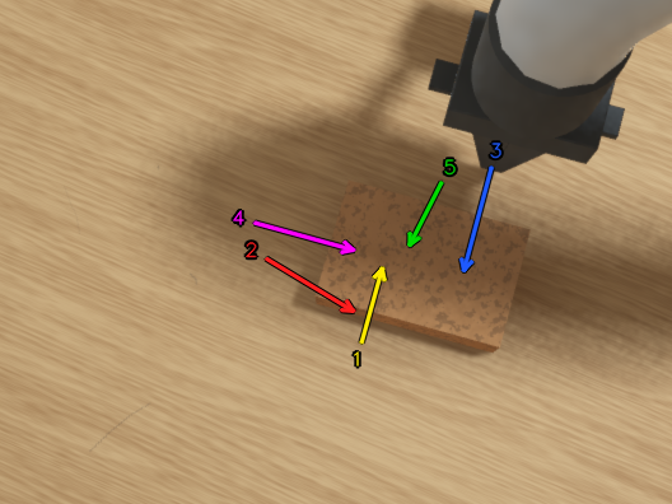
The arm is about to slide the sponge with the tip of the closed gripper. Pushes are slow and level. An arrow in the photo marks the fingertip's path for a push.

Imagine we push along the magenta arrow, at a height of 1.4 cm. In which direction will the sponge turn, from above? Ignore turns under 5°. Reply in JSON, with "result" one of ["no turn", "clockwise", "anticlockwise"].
{"result": "no turn"}
